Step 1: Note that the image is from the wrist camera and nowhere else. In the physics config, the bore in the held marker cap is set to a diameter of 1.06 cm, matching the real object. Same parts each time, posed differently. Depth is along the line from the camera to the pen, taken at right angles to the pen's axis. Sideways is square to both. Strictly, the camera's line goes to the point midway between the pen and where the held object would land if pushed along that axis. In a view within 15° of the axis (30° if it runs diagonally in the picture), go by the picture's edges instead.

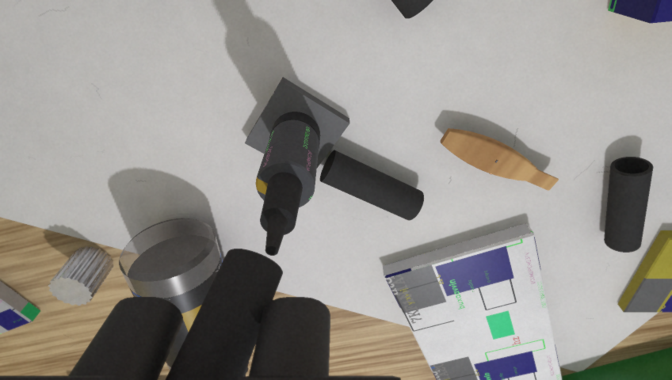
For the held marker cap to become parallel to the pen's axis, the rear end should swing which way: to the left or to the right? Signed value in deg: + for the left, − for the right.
-9.7
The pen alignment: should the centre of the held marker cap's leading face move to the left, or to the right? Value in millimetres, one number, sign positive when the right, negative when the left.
3
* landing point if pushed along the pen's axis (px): (258, 250)

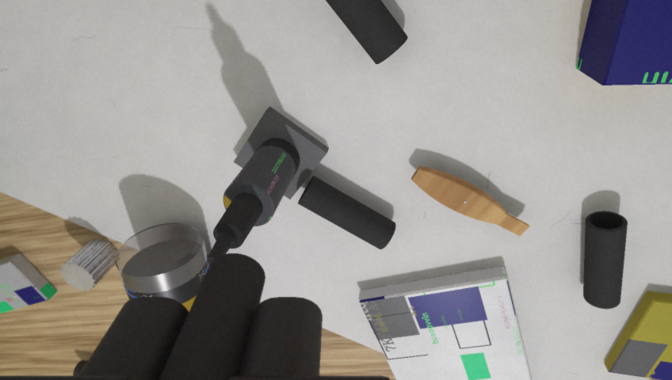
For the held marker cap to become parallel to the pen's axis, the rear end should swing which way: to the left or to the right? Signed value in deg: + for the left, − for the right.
6.6
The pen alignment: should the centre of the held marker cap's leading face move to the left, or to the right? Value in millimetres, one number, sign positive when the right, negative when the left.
-7
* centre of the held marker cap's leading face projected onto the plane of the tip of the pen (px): (250, 249)

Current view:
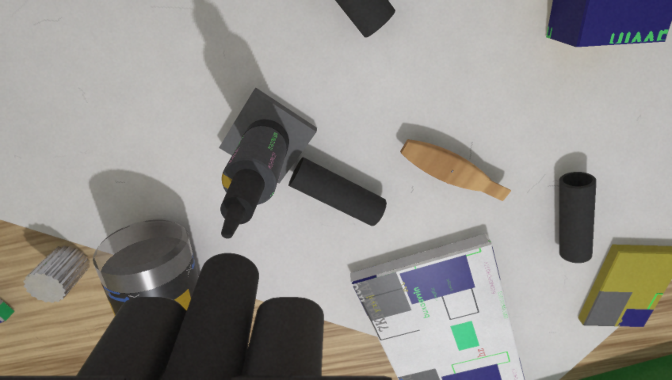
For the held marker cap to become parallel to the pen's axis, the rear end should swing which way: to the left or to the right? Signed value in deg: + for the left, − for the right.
3.7
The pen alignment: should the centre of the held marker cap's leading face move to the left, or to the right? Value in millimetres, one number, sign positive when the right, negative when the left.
-4
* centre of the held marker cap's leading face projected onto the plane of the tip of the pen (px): (241, 243)

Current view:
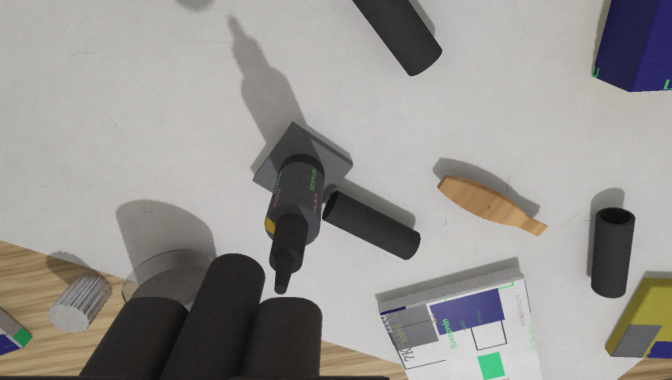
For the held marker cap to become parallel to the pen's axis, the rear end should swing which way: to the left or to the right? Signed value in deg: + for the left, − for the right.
0.0
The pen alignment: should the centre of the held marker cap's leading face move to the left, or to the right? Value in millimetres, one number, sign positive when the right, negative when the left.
11
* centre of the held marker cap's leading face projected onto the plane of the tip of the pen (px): (239, 268)

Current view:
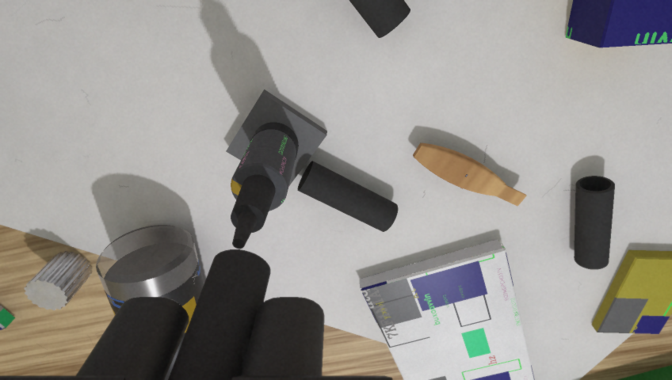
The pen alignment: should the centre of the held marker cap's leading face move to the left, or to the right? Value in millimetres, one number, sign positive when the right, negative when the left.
-3
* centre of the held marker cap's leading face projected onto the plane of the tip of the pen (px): (248, 247)
